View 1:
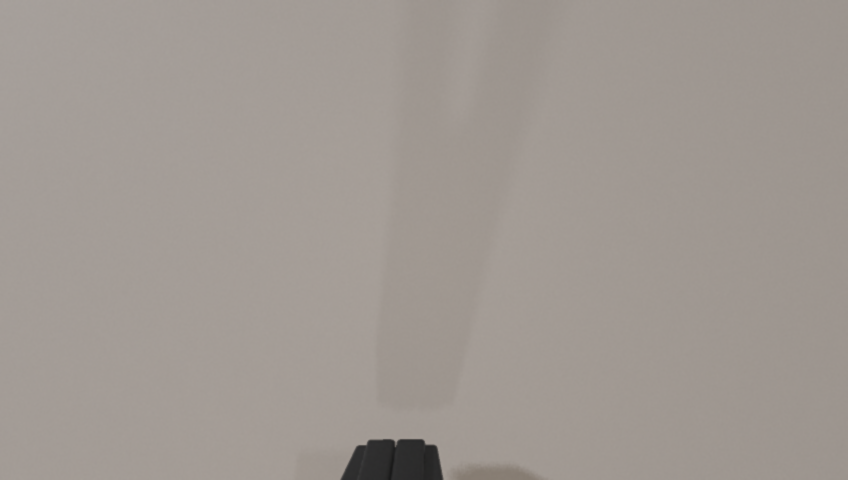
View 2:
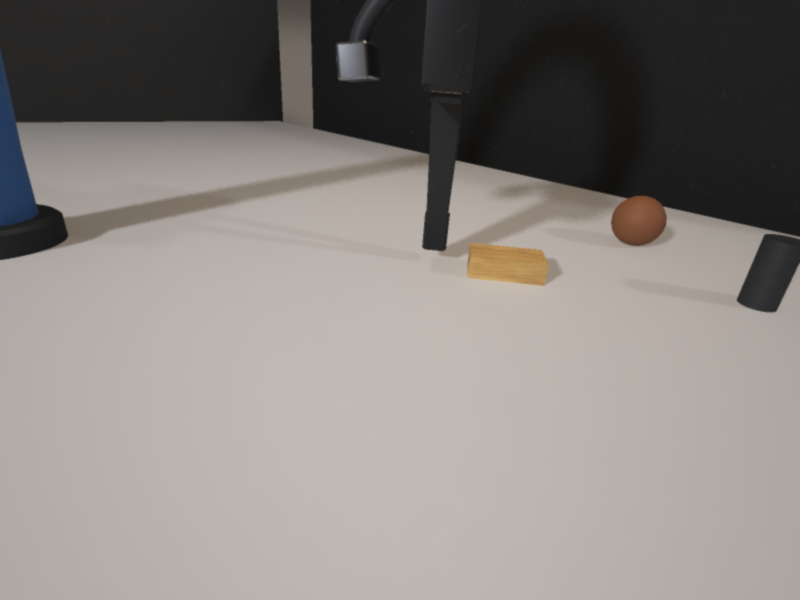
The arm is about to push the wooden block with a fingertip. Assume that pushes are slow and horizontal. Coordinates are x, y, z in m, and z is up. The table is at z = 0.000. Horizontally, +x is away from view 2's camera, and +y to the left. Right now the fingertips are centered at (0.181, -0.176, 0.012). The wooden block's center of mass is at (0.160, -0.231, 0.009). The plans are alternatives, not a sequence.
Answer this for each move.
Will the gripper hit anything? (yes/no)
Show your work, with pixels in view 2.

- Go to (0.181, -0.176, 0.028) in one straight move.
Path of the gripper's tip: (434, 246) to (436, 227)
Height above the table: 0.012 m to 0.028 m
Nothing is in the way.
Answer: no

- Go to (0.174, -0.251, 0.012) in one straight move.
Path of the gripper's tip: (434, 246) to (527, 254)
Height above the table: 0.012 m to 0.012 m
After 0.019 m, a finger hits the wooden block at (469, 249).
Answer: yes
